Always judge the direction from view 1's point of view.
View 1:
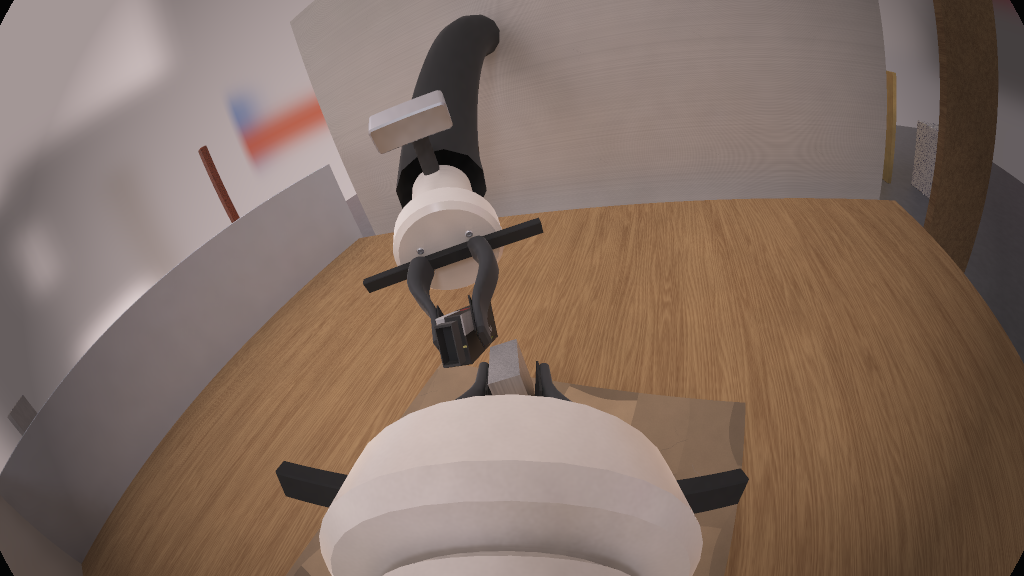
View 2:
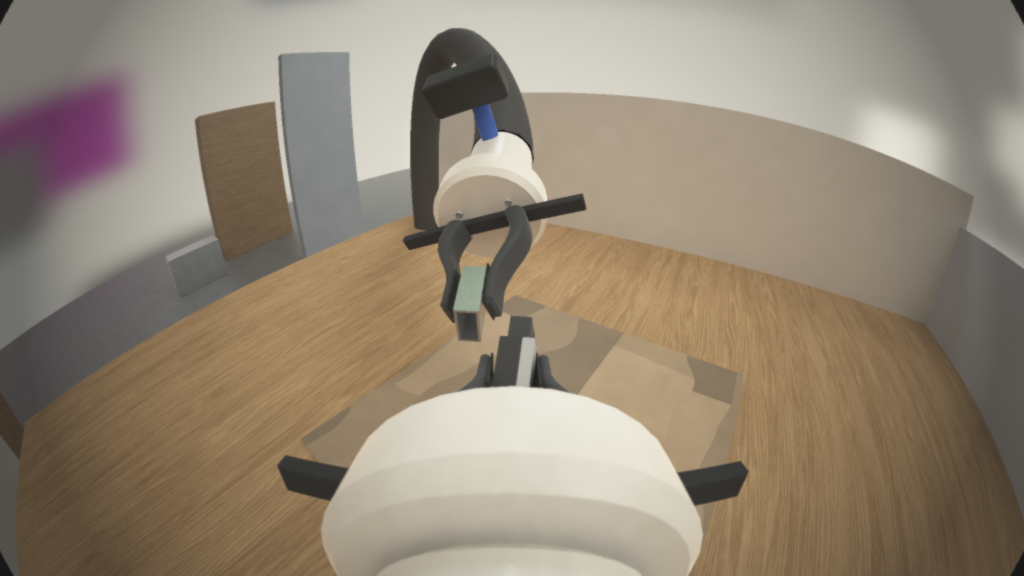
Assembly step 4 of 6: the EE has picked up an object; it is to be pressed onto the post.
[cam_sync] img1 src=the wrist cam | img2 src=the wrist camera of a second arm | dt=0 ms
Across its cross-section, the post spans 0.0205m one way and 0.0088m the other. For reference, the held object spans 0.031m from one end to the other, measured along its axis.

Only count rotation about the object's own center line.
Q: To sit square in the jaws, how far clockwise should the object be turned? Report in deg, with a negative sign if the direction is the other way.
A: +20
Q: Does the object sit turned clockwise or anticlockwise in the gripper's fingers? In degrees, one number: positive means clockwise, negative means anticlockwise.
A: -20
